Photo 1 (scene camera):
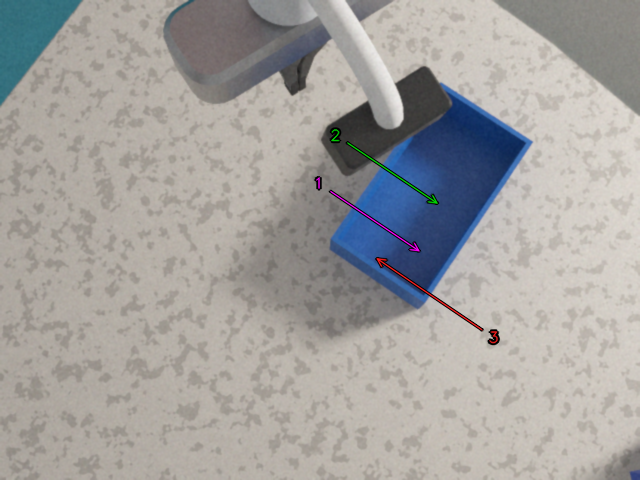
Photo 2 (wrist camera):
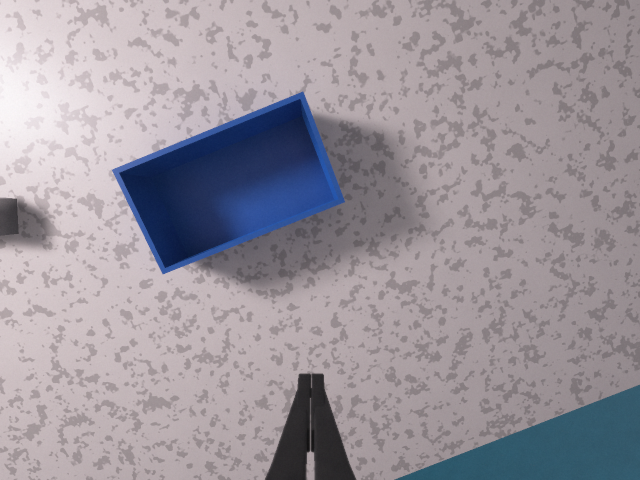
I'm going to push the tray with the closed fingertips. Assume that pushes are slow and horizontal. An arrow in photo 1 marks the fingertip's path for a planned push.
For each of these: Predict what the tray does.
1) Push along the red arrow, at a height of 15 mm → It slides, and turns clockwise by about 30° (seen from above).
